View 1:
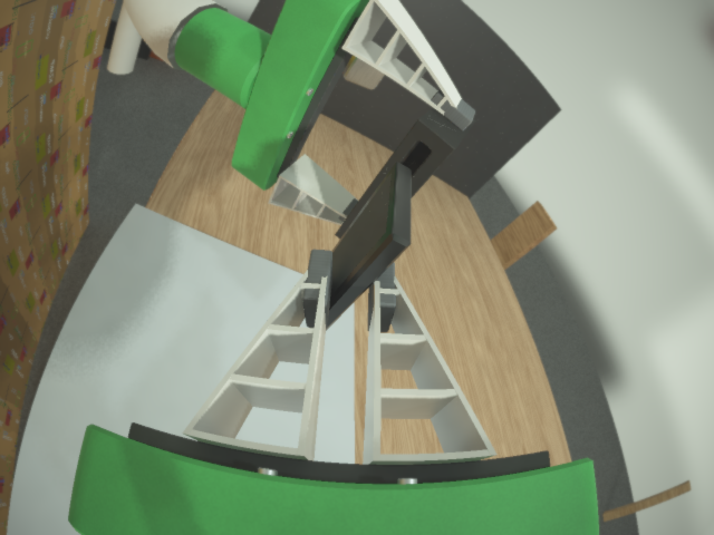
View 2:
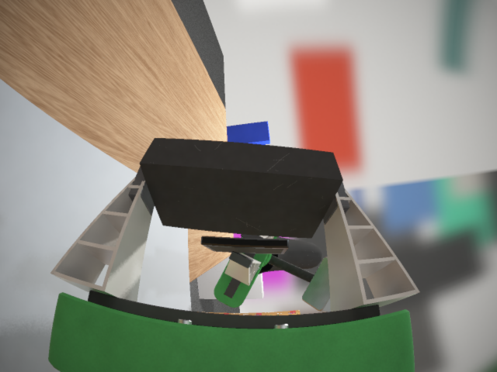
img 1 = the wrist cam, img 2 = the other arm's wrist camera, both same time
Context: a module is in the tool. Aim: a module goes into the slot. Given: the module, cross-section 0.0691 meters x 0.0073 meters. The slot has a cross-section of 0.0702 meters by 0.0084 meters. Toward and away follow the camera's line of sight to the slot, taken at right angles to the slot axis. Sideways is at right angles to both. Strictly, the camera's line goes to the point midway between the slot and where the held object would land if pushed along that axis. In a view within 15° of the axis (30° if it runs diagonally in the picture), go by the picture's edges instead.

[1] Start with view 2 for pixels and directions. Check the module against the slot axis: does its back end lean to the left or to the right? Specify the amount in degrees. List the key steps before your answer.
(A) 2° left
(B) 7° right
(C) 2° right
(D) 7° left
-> Leading end at (243, 242)
30 mm back along its center line: (247, 247)
If it were straight, that would be at (242, 258)
The difference has a component of 3.9 px to the right
At about 1.13 px/mm, that's 3.9 / 1.13 = 3.5 mm
Its back end leans asin(3.5 / 30) = 7° that way, so its leading end points to the left
So: B

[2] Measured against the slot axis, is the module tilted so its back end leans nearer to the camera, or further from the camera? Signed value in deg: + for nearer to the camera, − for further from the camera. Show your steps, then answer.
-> Leading end at (243, 242)
30 mm back along its center line: (247, 247)
If it were straight, that would be at (242, 258)
The difference has a component of 10.3 px further from the camera
At about 0.99 px/mm, that's 10.3 / 0.99 = 10.4 mm
Its back end leans asin(10.4 / 30) = 20° that way, so its leading end points nearer to the camera
So: -20

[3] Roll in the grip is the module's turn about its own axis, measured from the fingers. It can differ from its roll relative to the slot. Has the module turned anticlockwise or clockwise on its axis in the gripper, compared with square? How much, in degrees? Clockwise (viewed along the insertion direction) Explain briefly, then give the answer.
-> Across its leading end, its midline runs from (201, 240) to (287, 243)
Square in the fingers, that would run from (207, 223) to (283, 261)
So it's rolled about 25° clockwise
So: 25° clockwise

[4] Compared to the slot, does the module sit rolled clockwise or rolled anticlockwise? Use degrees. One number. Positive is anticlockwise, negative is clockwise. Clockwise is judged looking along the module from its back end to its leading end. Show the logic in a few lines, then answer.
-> Across its leading end, its midline runs from (201, 240) to (287, 243)
Matched to the slot, that would run from (201, 240) to (287, 243)
So it's rolled about 0°
So: 0

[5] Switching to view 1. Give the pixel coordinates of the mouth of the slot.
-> (387, 191)

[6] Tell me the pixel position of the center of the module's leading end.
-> (363, 218)

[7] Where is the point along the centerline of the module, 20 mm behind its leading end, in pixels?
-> (357, 248)

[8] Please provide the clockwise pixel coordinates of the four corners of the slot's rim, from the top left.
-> (418, 139), (432, 151), (364, 232), (353, 223)

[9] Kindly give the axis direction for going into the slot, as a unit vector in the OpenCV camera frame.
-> [0.48, -0.61, 0.63]

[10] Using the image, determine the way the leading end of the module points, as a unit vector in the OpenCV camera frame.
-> [0.13, -0.73, 0.67]

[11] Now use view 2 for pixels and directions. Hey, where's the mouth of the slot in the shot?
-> (246, 222)

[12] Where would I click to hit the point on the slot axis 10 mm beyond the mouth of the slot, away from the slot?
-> (245, 230)

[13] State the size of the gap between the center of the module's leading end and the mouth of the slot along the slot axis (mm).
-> 27.9

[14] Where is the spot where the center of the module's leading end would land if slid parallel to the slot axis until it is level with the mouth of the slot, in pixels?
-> (246, 222)

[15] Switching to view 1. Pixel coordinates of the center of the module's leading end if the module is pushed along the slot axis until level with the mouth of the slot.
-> (387, 191)
